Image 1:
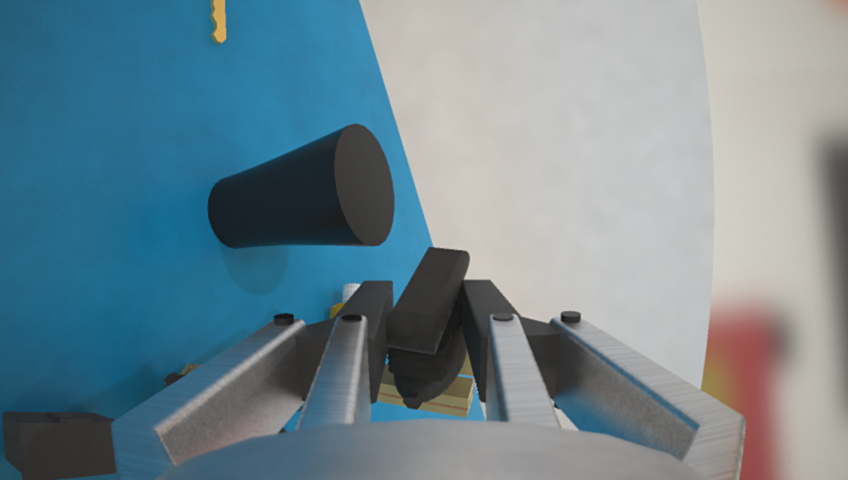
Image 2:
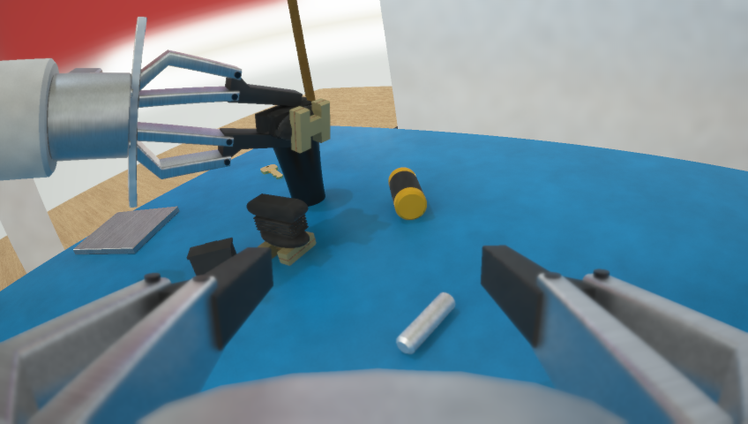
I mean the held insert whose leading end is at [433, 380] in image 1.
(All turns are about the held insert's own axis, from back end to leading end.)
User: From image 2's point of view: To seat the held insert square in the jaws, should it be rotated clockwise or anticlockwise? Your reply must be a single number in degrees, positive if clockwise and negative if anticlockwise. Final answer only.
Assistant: +16
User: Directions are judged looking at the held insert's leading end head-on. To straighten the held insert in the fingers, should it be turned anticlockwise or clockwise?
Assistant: clockwise
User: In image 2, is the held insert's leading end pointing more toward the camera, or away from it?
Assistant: toward
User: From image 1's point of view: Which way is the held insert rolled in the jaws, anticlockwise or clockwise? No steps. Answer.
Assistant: clockwise
